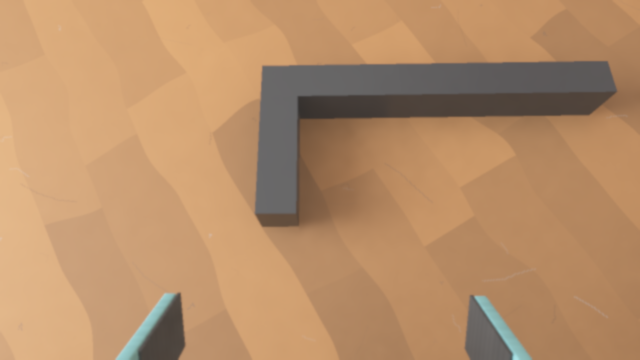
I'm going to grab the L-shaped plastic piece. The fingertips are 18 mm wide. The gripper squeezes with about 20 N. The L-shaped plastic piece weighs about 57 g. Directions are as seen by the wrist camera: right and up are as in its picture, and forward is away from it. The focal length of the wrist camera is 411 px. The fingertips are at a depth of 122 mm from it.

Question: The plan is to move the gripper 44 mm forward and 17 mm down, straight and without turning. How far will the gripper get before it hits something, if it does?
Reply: About 37 mm
